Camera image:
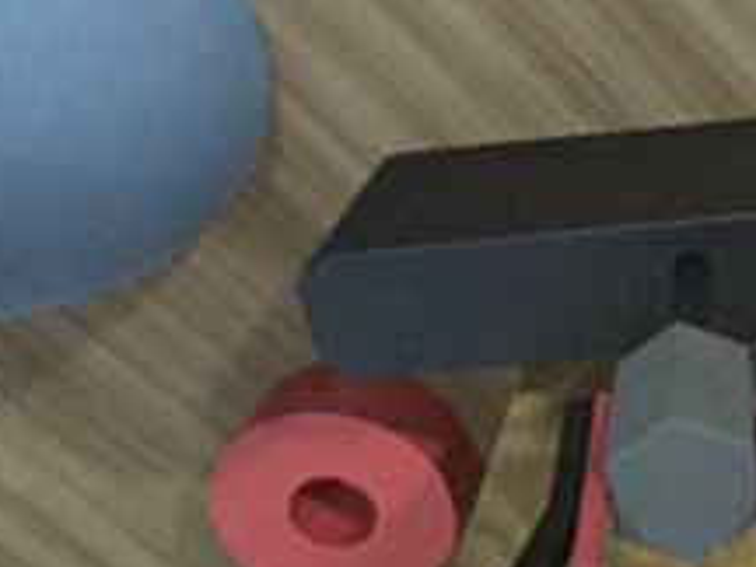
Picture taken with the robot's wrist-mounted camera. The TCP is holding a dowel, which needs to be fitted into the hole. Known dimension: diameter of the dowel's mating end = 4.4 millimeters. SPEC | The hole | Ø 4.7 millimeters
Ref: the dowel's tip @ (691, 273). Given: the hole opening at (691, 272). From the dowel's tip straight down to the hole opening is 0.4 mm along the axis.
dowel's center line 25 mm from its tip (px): (688, 359)
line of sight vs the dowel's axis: 24°
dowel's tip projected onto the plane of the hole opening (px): (691, 272)
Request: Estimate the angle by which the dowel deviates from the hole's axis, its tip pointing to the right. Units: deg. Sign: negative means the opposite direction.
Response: -3
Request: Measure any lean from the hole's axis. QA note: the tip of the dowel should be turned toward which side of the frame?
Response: Right
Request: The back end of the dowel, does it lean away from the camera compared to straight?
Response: No
